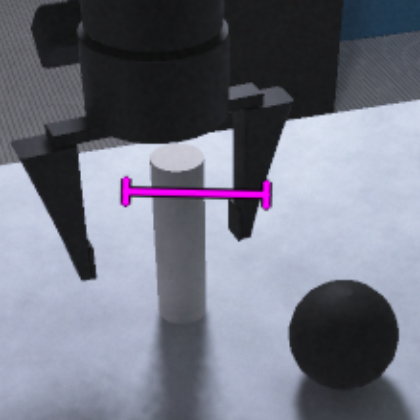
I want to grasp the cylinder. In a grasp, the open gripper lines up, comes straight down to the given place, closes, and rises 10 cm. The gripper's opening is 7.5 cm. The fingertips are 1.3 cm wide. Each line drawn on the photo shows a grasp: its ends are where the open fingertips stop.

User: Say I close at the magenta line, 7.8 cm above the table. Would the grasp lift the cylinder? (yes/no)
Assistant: yes
